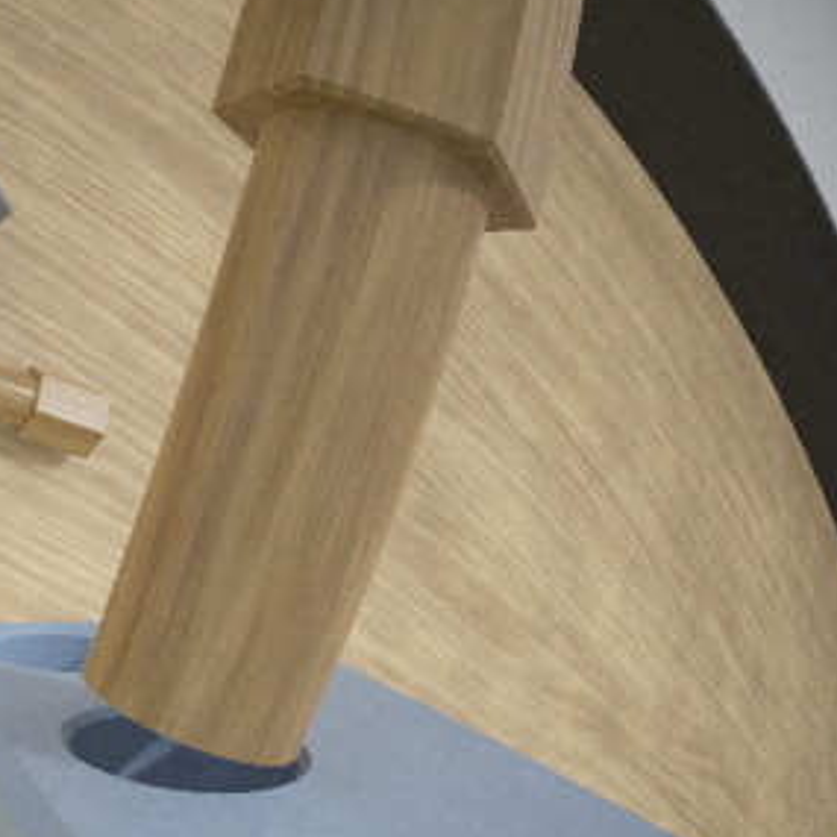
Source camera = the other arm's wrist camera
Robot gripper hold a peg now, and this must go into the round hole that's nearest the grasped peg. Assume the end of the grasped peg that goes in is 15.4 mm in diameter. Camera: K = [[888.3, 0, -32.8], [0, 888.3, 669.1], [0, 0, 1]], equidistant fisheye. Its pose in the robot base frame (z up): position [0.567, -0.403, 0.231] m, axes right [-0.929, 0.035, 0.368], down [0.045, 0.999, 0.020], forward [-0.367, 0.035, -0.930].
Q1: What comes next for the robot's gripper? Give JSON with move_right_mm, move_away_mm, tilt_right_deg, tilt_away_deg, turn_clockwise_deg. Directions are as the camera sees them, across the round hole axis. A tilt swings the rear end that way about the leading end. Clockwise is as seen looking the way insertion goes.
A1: {"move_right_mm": -0.1, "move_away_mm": 0.0, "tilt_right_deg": -15, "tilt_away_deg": -1, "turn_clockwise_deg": 0}

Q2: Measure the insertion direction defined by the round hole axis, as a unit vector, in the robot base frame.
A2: [-0.02, 0.97, -0.25]

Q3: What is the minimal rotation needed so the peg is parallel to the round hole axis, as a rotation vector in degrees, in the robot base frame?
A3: [8, 3, 12]

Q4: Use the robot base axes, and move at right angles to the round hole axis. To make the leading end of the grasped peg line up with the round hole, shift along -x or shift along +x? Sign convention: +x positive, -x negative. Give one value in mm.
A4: 0.0

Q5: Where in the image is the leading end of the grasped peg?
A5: (191, 709)

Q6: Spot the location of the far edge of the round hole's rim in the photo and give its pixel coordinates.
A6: (190, 707)

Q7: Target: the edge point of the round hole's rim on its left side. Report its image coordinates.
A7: (71, 728)

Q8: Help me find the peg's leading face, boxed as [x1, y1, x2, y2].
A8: [82, 661, 297, 765]

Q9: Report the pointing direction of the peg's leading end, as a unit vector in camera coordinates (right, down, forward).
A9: [-0.29, 0.91, 0.31]

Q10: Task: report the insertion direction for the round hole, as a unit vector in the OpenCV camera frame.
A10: [-0.04, 0.96, 0.27]

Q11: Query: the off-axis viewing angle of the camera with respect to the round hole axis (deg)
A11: 71

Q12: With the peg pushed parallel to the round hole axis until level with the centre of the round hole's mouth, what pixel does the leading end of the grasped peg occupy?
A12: (187, 742)

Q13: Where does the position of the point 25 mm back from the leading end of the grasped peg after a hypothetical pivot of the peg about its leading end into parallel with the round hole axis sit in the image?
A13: (222, 320)
